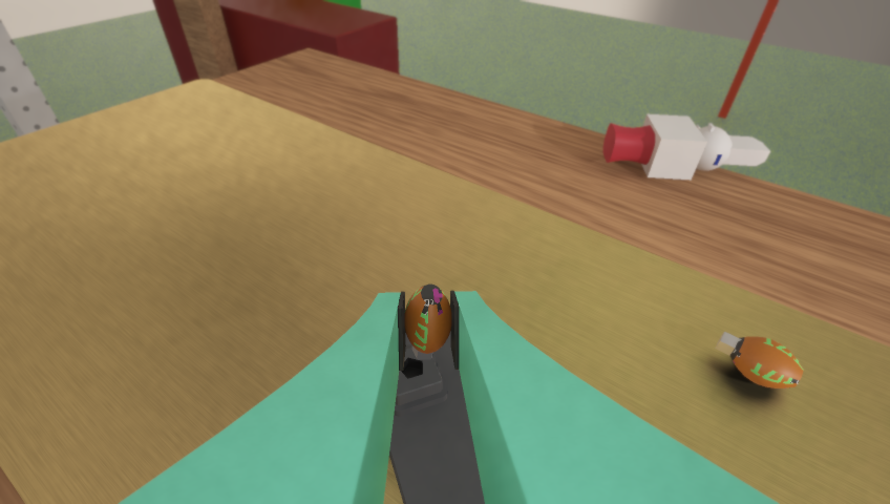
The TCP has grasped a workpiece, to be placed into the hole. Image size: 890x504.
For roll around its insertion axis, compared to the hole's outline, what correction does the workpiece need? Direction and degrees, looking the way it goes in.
Counterclockwise 15°
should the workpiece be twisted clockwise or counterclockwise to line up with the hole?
counterclockwise
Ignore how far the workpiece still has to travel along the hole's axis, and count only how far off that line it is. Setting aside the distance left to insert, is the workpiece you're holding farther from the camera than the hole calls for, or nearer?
Nearer
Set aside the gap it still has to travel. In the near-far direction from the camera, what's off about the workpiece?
It's too near the camera.
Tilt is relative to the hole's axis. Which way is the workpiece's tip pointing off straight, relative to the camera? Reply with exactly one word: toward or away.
toward
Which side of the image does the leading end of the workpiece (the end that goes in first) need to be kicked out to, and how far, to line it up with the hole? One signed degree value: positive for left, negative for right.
-6°
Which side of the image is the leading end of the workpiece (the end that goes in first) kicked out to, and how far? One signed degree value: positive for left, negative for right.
6°
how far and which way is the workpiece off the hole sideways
3.9 mm right
